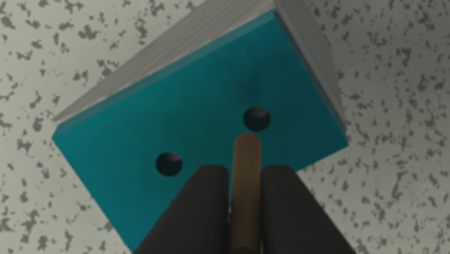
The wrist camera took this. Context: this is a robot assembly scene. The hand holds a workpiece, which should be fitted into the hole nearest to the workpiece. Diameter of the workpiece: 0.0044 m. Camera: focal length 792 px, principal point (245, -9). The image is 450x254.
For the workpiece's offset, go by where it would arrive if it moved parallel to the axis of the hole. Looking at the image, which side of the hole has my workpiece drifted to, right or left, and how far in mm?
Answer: Left, 1.5 mm
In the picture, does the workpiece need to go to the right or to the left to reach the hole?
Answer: It needs to go to the right.
